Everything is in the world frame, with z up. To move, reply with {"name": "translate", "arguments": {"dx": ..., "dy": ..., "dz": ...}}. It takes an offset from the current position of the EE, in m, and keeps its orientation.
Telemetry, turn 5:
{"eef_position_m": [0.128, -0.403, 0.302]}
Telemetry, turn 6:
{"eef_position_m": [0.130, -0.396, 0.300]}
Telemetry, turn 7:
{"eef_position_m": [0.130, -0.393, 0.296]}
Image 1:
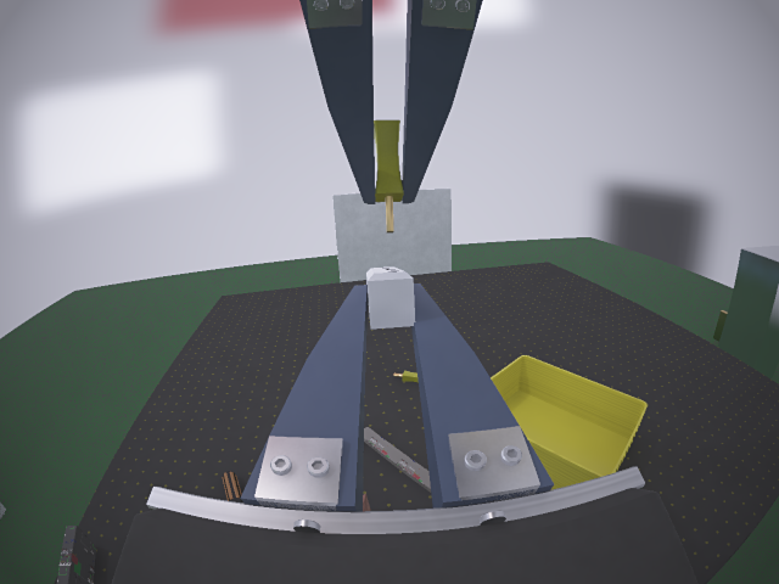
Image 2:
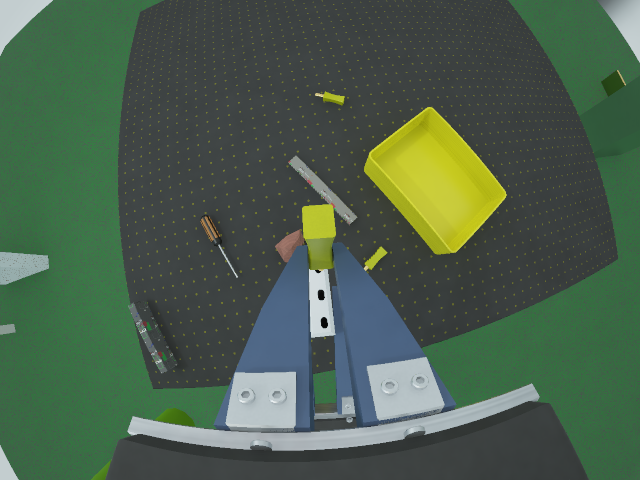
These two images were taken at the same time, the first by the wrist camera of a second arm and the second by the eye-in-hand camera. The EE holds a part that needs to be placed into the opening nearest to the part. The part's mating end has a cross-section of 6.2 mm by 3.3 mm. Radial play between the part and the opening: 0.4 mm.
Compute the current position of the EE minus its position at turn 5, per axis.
[0.002, 0.010, -0.006]
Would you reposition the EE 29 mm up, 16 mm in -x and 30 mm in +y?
{"name": "translate", "arguments": {"dx": -0.016, "dy": 0.030, "dz": 0.029}}
